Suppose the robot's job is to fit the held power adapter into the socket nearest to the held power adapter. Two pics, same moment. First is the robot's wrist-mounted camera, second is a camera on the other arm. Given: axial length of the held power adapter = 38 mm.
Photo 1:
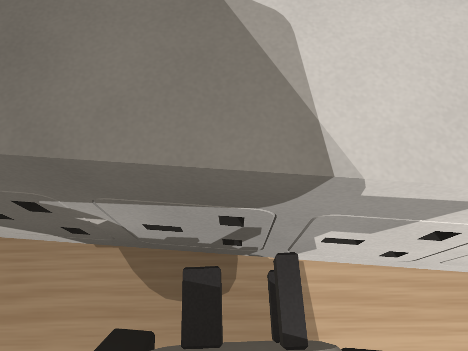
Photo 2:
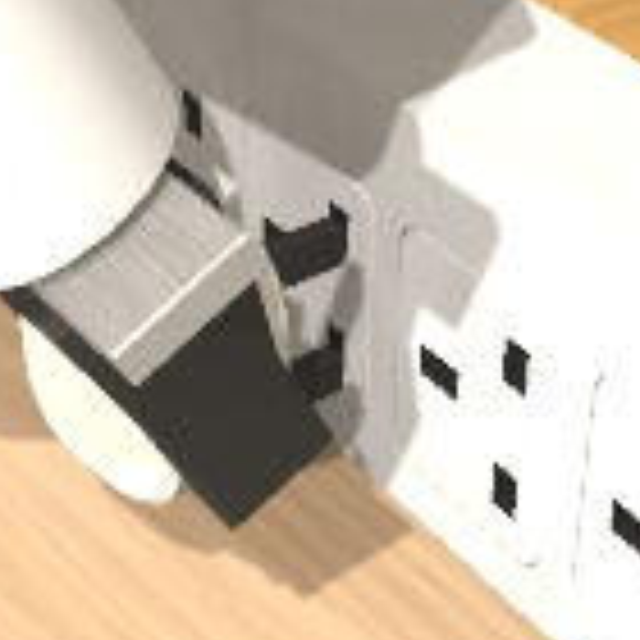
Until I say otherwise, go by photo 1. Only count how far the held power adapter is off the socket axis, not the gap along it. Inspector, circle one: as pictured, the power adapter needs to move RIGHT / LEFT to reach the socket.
Left
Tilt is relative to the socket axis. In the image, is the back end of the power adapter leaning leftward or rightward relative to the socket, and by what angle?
Rightward, 6.3°
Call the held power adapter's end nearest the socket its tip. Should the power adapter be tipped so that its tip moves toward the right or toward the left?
Its tip should move toward the right.
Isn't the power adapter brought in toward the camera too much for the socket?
Yes
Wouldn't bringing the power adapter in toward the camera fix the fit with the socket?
No
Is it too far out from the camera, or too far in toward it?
Too far in toward the camera, 6.5 mm.
